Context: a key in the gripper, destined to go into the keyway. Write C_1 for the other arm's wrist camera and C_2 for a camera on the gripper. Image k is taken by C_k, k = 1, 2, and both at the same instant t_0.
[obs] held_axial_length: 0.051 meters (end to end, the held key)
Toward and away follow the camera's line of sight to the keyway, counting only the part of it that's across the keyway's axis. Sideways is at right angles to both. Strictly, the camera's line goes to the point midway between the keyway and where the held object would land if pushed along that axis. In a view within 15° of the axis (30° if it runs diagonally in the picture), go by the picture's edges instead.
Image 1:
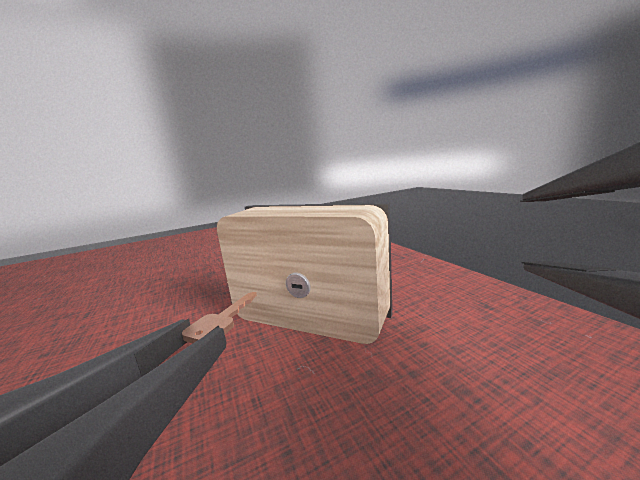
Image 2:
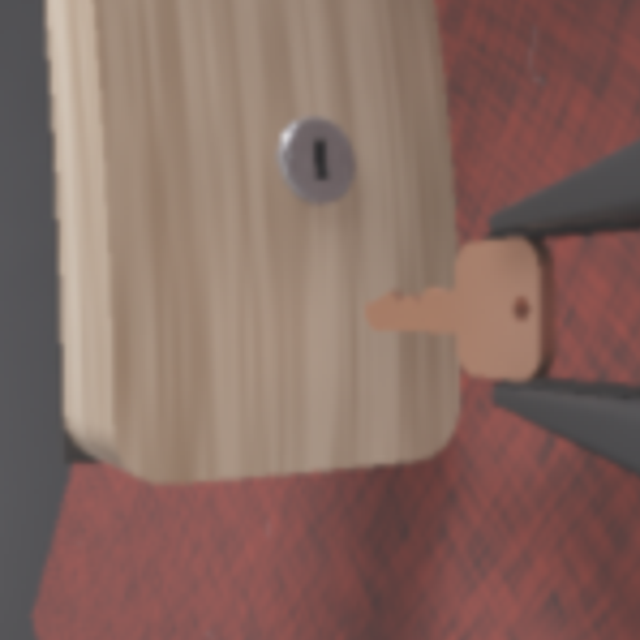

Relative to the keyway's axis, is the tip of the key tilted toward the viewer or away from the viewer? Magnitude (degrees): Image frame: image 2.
0°
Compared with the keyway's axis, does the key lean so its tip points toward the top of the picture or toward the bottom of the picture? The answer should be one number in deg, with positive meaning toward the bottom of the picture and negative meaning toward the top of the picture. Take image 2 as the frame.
0
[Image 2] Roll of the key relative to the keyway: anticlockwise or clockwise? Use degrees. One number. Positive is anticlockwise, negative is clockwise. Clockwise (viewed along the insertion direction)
0
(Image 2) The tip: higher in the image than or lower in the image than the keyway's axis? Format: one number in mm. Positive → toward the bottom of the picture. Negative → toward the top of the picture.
30
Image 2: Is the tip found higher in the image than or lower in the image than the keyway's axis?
Lower
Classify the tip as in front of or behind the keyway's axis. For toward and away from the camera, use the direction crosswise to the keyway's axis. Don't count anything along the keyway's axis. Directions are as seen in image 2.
Behind
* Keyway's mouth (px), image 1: [296, 286]
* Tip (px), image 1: [255, 293]
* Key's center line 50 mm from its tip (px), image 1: [194, 339]
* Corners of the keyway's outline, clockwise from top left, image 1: [291, 283], [302, 284], [302, 289], [291, 287]
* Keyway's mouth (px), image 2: [320, 159]
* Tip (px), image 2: [369, 309]
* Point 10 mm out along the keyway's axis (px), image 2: [346, 152]
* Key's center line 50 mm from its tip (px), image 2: [542, 308]
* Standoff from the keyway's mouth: 6 mm
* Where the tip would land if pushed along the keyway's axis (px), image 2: [352, 309]
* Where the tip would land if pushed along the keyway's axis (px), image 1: [260, 289]
